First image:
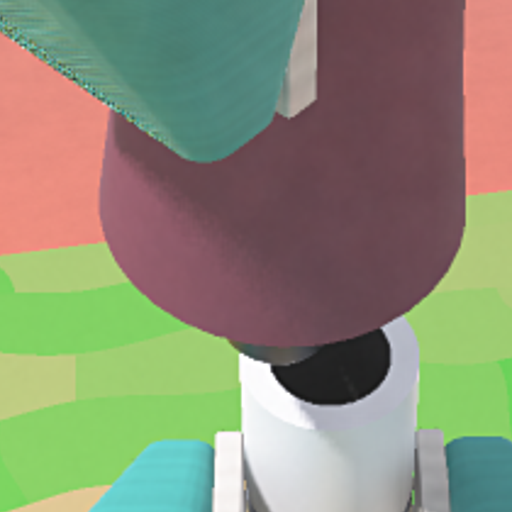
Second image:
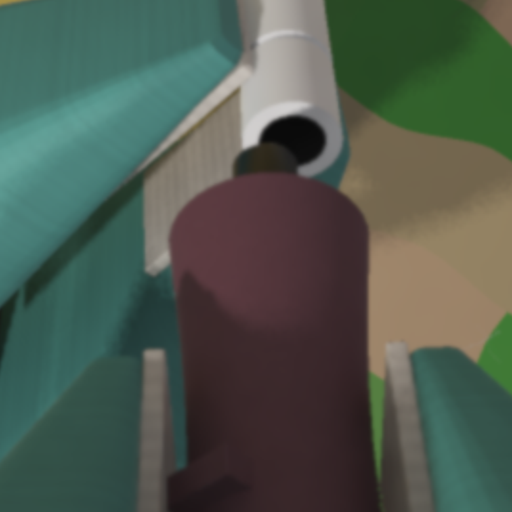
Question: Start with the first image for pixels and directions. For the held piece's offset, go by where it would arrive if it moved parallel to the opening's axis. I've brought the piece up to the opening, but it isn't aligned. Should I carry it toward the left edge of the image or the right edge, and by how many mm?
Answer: The right edge, 2.6 mm
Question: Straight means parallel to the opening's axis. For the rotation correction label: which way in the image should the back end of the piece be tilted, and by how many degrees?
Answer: Left, 3°
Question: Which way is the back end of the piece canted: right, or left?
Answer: It's canted right.
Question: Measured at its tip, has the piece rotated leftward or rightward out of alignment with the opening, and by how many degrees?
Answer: Leftward, 3°
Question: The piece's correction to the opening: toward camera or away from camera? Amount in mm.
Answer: Away from camera, 1.3 mm.
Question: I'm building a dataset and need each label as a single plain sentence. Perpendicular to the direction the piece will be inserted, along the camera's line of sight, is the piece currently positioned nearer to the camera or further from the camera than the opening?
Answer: It is positioned nearer to the camera.
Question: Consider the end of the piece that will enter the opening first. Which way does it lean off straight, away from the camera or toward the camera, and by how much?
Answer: Away from the camera, 3°
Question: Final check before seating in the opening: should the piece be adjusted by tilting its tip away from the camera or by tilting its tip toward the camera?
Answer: It should be adjusted by tilting its tip 3° toward the camera.
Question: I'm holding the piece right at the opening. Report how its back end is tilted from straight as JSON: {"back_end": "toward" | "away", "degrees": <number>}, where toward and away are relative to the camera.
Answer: {"back_end": "toward", "degrees": 3}
